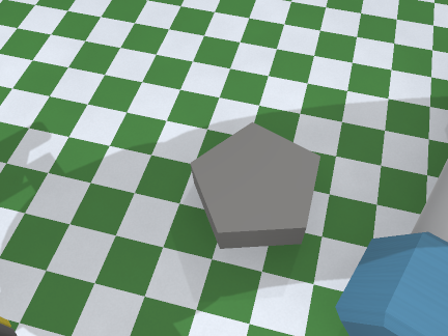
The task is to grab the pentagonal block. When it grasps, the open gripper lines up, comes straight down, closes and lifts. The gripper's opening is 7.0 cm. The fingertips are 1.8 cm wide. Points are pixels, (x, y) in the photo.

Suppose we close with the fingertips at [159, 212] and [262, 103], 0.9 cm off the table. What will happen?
It's held firmly, and lifts cleanly.
